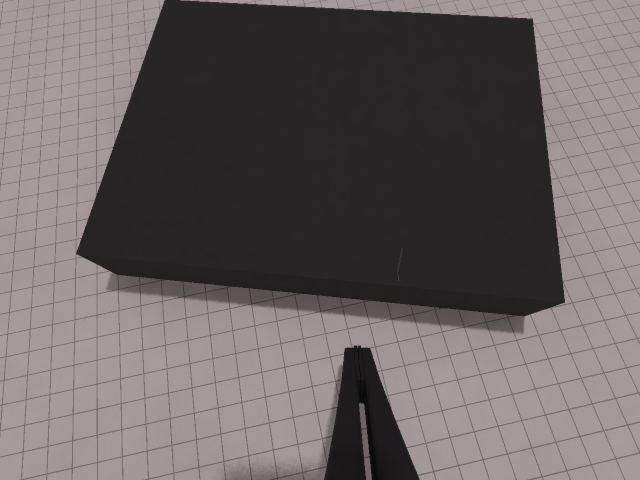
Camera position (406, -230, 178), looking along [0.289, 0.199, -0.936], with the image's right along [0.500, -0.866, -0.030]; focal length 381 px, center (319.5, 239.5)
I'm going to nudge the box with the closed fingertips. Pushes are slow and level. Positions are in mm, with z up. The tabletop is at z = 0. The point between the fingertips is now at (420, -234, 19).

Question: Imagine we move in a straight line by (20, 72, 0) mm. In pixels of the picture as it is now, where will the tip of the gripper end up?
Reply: (237, 234)

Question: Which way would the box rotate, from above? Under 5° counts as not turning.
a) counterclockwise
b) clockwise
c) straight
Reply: b
